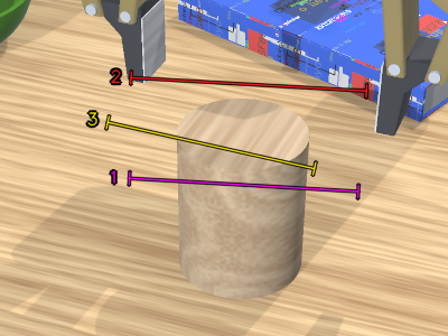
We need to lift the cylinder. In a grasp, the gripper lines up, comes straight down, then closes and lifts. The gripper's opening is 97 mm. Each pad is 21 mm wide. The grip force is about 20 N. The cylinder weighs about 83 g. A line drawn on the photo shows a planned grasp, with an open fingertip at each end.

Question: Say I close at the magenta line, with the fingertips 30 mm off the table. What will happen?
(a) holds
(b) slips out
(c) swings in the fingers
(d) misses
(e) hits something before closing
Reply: a
